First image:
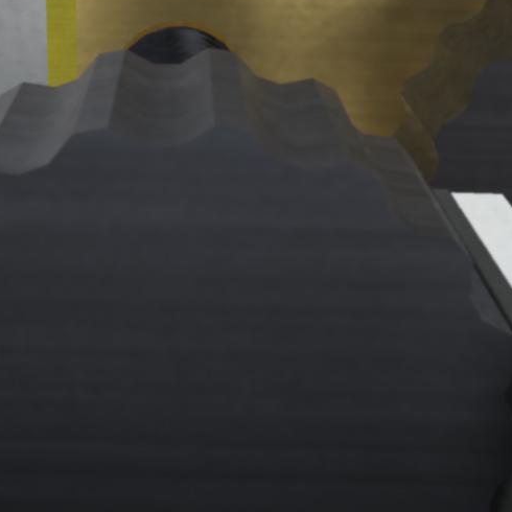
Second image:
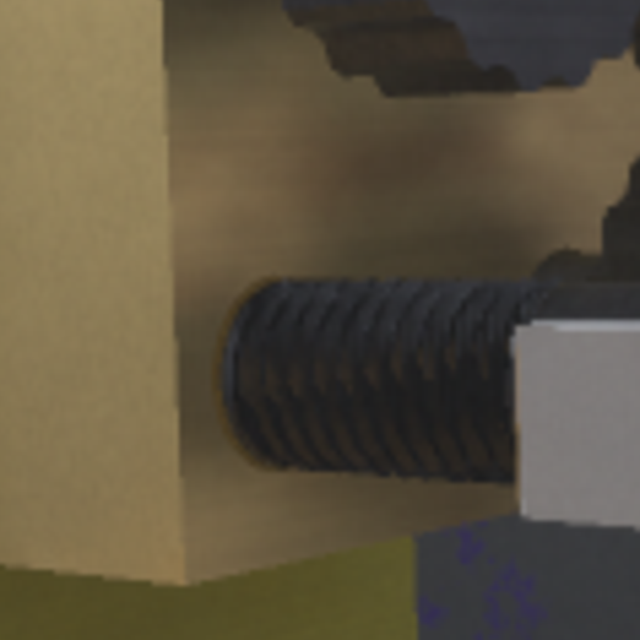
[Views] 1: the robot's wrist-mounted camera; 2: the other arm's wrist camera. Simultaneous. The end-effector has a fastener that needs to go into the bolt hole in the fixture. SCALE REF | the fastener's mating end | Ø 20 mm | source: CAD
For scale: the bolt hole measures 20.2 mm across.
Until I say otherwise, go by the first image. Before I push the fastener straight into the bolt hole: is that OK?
Yes. It's lined up and straight, so slide it straight in.
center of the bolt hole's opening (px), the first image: (178, 87)
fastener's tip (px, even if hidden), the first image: (178, 87)
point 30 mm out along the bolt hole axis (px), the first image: (176, 167)
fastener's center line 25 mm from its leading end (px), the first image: (177, 151)
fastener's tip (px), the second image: (279, 373)
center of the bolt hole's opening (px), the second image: (278, 373)
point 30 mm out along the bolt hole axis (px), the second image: (515, 382)
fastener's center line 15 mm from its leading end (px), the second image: (393, 378)
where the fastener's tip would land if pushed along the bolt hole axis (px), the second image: (278, 373)
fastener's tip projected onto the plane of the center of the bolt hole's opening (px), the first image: (178, 87)
